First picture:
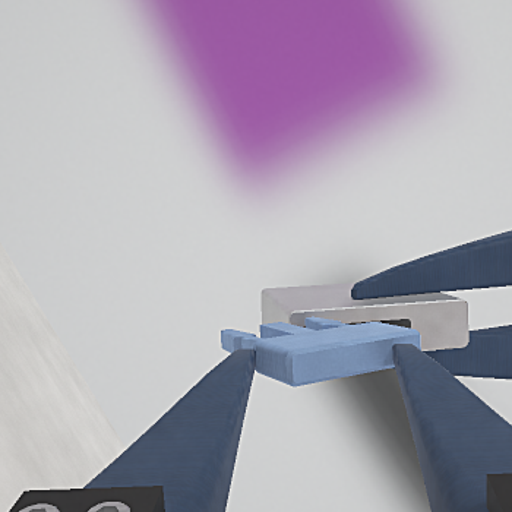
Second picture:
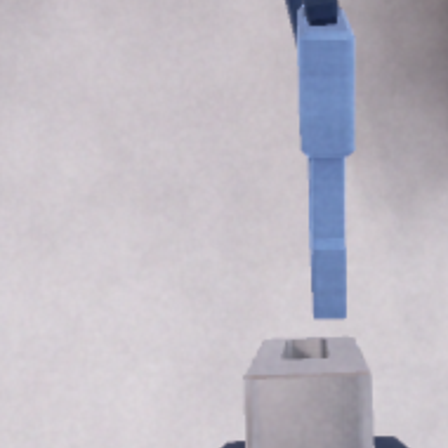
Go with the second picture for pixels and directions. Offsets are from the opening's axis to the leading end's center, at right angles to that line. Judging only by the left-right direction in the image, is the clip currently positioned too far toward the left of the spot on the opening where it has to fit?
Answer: No
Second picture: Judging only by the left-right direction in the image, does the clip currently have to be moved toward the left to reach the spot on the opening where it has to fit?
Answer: Yes
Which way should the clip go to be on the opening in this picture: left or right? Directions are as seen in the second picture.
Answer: left
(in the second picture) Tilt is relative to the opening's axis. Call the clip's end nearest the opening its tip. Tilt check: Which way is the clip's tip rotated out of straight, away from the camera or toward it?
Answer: The tip is rotated 18.1° away from the camera.
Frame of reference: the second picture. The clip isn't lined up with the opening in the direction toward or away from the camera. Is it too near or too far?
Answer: Too far
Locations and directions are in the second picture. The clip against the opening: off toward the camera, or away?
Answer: away
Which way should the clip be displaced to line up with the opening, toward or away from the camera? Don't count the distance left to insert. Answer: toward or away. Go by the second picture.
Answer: toward
